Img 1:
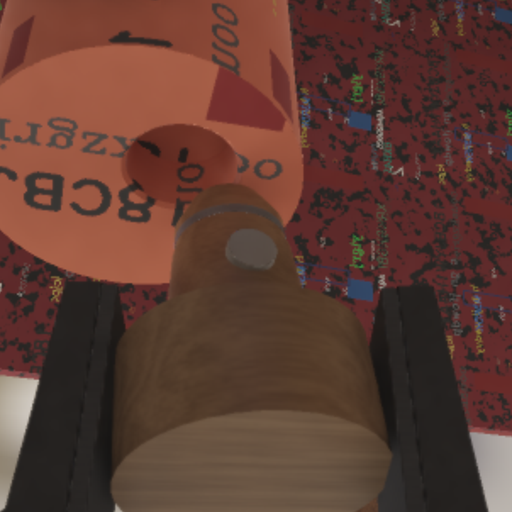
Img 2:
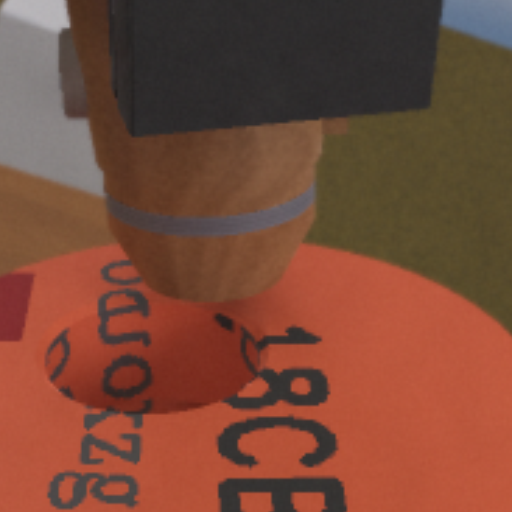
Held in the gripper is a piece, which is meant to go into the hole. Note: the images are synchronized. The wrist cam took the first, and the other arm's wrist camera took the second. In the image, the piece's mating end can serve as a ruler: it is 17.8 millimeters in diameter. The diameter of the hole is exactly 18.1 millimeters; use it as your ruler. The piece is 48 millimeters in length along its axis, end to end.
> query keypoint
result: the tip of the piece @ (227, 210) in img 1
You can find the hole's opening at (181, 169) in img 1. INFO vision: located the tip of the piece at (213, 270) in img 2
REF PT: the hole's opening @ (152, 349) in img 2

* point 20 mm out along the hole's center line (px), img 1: (178, 265)
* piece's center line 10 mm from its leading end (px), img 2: (208, 161)
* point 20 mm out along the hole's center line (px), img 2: (143, 122)
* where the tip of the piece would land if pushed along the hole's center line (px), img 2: (213, 298)
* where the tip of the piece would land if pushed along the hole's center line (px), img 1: (226, 198)
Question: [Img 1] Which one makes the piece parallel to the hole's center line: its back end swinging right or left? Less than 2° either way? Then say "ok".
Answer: left
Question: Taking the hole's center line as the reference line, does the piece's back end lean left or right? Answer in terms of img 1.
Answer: right
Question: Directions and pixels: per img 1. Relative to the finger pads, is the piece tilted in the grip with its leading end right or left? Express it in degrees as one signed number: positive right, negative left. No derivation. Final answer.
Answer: -6
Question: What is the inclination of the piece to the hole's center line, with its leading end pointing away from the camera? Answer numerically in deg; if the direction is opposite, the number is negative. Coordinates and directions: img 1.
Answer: 1
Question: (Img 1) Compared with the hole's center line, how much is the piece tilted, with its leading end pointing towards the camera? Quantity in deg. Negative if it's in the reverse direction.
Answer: -1
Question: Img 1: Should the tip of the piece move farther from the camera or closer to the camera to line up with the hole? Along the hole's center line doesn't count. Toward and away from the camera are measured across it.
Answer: closer
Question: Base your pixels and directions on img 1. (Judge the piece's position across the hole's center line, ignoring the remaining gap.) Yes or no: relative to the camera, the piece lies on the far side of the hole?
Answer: Yes
